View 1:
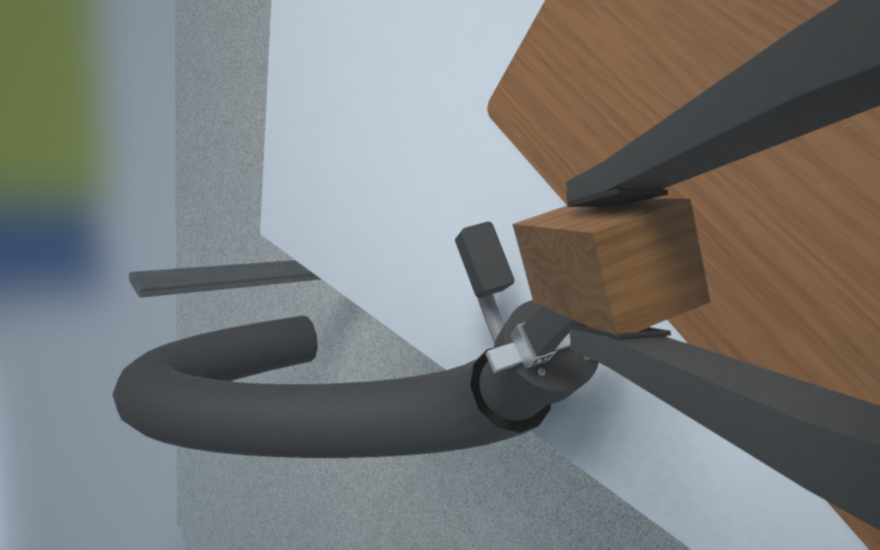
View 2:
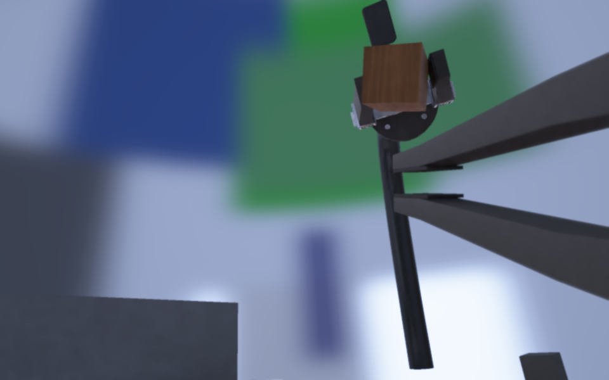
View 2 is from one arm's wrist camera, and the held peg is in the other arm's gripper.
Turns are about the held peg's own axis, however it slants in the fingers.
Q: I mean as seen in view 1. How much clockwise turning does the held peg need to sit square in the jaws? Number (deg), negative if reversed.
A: 17
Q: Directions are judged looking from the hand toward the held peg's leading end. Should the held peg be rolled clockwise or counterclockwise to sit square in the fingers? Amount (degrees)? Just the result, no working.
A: Clockwise, 17 degrees
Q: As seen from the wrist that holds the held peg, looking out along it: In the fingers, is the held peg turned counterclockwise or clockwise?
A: Counterclockwise
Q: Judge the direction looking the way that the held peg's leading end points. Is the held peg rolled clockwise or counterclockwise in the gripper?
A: Counterclockwise
